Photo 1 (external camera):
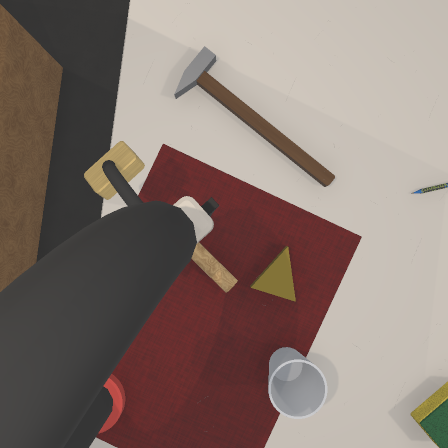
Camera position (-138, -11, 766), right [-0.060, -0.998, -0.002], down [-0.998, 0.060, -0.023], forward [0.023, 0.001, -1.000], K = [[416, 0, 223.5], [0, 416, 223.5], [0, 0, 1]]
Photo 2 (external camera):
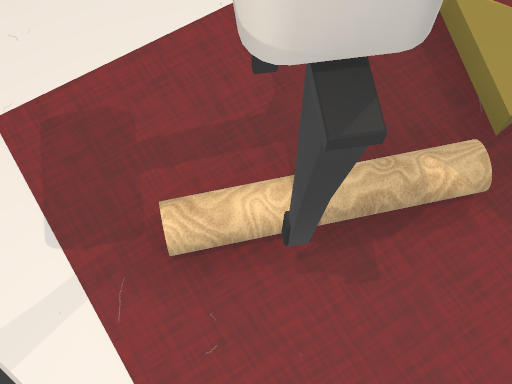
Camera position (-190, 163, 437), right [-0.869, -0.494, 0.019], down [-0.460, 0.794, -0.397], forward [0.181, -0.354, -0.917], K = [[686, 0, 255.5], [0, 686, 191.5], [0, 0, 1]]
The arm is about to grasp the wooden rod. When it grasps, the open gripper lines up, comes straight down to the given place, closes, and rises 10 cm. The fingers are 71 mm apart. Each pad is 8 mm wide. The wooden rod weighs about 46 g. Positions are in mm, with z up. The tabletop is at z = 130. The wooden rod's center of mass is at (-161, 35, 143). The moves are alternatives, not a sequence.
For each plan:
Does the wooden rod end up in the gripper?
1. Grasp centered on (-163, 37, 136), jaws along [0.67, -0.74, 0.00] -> Yes
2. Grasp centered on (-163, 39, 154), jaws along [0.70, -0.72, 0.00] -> No
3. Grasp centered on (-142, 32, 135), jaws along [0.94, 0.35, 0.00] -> No
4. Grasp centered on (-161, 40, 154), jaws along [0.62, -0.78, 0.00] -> No
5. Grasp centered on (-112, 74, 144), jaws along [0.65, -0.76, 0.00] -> Yes
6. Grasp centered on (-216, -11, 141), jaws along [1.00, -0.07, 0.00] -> No
